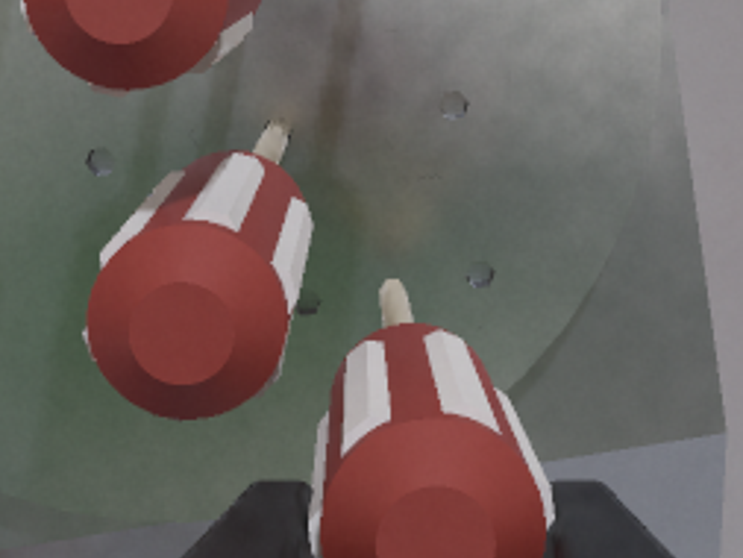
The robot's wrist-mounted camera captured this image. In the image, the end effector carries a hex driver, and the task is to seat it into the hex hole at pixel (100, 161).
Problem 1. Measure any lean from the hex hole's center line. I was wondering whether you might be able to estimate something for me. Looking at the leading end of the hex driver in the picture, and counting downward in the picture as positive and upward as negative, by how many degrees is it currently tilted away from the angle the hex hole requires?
+5°
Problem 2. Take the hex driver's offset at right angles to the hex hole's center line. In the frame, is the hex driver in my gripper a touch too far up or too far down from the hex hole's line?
down
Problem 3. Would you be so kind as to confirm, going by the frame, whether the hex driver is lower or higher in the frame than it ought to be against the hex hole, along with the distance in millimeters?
Lower, 13.5 mm
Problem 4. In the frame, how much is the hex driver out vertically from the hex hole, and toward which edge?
13.5 mm, toward the bottom edge
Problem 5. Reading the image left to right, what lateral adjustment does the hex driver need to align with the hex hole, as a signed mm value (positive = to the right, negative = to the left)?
-34.7 mm
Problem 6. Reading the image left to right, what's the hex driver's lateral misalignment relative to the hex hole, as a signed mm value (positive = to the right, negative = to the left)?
+34.7 mm
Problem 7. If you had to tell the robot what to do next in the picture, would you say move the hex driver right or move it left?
I'd say move it left.
